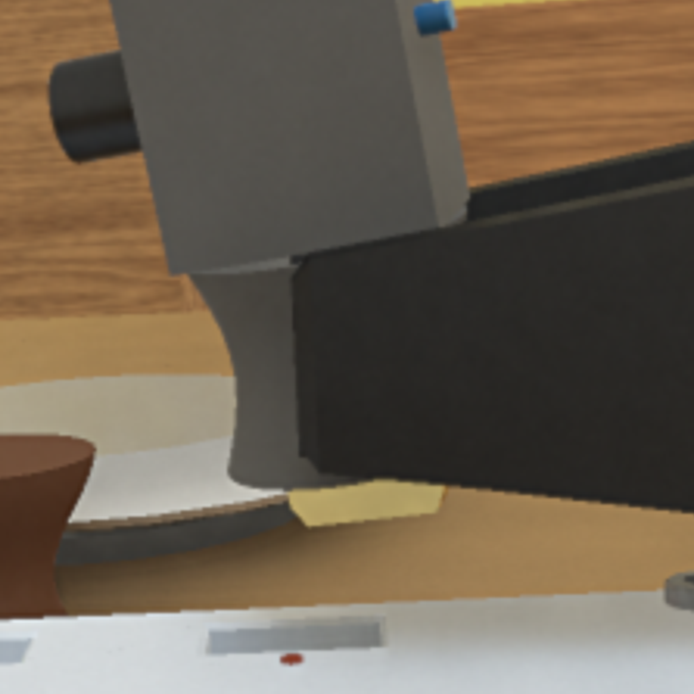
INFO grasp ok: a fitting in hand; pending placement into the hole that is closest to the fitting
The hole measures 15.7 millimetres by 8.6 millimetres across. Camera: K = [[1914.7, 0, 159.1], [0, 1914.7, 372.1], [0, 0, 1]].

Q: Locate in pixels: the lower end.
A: (378,509)
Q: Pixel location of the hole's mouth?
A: (292,634)
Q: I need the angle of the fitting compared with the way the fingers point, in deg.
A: 99
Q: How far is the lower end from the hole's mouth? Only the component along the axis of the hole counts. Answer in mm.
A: 11.1 mm
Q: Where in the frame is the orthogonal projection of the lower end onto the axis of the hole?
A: (285,514)
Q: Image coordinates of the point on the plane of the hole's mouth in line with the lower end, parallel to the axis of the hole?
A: (385,629)
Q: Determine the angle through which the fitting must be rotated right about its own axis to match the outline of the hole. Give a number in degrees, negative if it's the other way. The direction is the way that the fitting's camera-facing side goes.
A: 14
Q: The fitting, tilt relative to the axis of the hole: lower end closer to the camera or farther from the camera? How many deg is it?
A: 3° farther
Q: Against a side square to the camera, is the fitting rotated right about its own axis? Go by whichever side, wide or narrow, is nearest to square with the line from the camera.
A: no
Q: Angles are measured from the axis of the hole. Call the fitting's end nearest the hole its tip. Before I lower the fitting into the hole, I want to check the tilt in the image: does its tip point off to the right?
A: Yes
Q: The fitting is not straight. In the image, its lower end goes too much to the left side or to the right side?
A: right
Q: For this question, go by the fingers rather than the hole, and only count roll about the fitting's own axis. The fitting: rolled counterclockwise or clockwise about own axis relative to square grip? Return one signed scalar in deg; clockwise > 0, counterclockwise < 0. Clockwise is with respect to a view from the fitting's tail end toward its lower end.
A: 16
